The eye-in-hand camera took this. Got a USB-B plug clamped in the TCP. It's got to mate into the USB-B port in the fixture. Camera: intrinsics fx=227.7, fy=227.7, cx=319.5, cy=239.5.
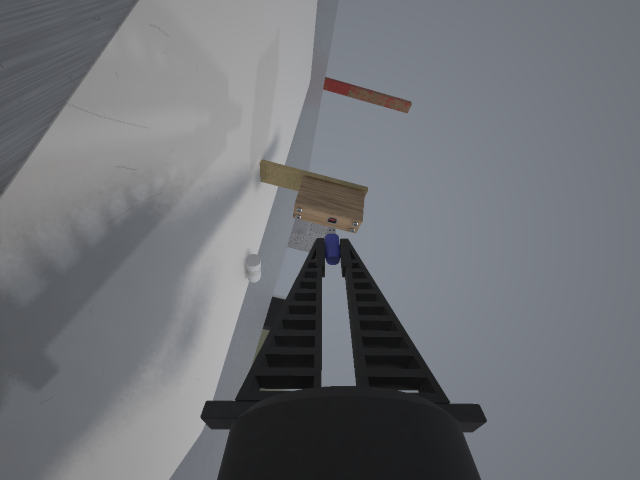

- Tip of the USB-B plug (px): (331, 230)
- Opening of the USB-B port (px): (332, 220)
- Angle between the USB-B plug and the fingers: 0°
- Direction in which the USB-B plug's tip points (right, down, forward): [0.01, -0.60, 0.80]
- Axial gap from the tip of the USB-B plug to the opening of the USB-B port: 22.2 mm
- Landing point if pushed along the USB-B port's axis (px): (334, 211)
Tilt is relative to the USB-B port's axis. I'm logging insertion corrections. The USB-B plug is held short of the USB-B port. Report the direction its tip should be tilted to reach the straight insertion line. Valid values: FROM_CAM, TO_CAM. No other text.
TO_CAM
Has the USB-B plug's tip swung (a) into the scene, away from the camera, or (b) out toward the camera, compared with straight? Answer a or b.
a
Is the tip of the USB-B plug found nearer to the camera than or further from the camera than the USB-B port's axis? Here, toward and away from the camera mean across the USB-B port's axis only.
Nearer
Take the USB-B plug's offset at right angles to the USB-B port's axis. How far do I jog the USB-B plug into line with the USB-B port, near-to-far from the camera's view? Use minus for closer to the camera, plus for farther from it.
+13.3 mm
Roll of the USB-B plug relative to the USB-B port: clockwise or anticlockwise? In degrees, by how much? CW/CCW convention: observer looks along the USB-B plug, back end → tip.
Hard to tell from this view: somewhere between 22° clockwise and 22° anticlockwise. I'd look again from closer, or from another side.
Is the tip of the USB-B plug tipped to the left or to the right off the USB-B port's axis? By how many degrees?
Left, 7°
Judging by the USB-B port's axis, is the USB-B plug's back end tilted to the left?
No
